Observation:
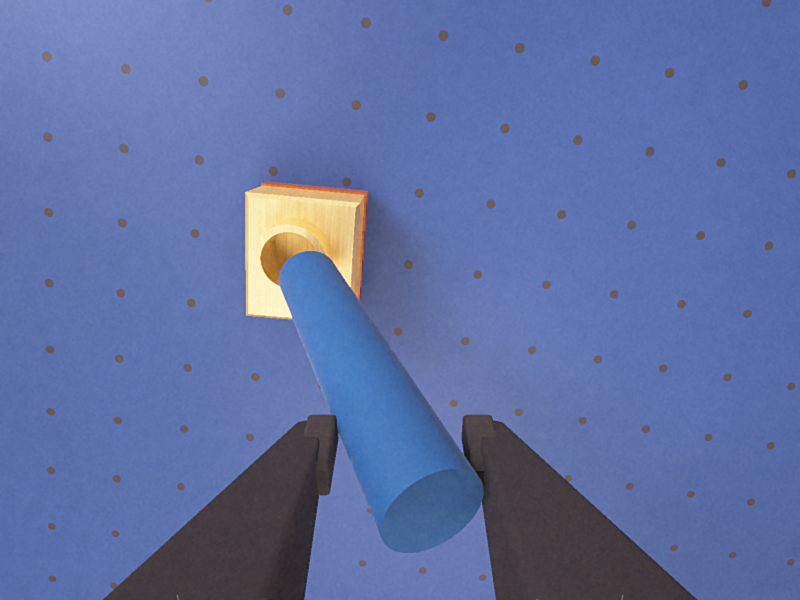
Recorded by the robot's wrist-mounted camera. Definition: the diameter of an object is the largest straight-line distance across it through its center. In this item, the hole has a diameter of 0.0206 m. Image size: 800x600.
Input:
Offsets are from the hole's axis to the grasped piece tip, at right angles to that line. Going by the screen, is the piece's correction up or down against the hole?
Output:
The correction is up on the screen.

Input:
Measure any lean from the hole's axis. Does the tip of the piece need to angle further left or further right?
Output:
Further right

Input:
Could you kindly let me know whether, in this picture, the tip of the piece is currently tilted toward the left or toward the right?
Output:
The tip is tilted toward the left.

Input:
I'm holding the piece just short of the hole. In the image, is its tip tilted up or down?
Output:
Up

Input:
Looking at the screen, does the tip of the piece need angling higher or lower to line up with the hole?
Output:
Lower
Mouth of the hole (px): (289, 260)
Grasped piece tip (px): (308, 278)
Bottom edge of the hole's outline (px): (291, 288)
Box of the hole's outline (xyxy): [260, 231, 318, 288]
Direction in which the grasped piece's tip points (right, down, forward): [-0.37, -0.45, 0.81]
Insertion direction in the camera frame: [0.00, -0.31, 0.95]
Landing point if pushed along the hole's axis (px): (311, 273)
